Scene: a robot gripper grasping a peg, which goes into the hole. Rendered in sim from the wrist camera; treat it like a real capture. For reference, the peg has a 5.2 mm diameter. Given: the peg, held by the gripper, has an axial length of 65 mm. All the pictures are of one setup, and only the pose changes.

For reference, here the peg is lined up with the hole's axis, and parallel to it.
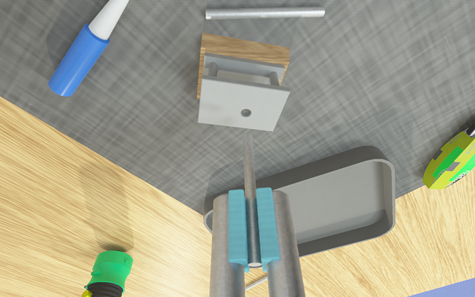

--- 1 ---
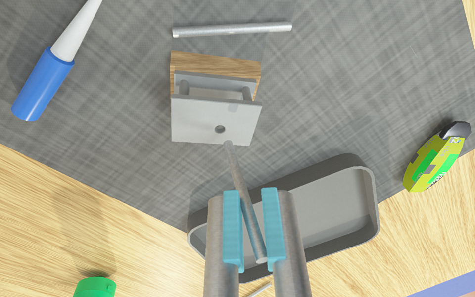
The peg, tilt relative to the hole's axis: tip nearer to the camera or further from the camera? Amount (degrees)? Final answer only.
Further, 4°
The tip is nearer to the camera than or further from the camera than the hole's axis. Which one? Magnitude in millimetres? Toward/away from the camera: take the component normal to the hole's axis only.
0 mm
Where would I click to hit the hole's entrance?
(220, 129)
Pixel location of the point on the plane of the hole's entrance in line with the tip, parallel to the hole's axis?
(226, 129)

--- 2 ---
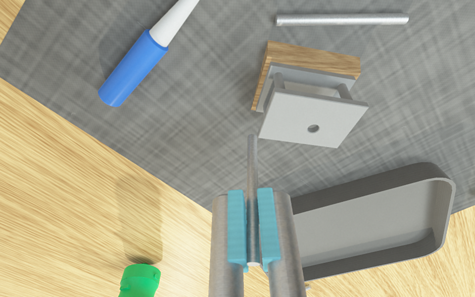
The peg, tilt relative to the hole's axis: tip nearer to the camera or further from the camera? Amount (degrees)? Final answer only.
Further, 1°
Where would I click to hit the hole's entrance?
(313, 129)
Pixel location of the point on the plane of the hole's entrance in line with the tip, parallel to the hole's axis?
(252, 134)

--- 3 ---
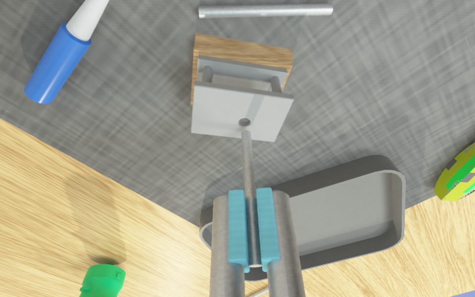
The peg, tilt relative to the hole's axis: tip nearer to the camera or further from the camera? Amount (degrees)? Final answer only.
Nearer, 4°
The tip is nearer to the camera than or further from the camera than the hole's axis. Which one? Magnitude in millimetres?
Further, 5 mm
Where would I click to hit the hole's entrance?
(244, 122)
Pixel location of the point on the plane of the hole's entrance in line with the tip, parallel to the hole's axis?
(245, 128)
